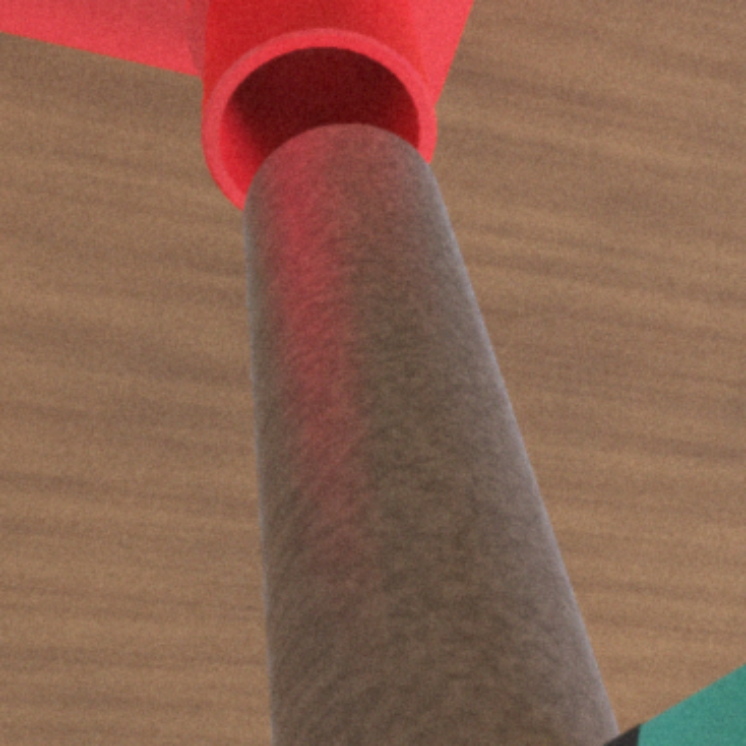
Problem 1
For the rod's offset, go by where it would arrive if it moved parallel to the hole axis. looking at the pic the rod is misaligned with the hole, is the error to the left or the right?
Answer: to the right

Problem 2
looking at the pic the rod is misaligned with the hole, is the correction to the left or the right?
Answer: to the left

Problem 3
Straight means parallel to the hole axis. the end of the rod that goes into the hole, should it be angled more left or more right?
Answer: right

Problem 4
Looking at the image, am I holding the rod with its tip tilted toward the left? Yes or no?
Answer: Yes

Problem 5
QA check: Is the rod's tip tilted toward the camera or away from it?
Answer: The tip is tilted 5° away from the camera.

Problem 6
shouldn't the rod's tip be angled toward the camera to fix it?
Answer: yes
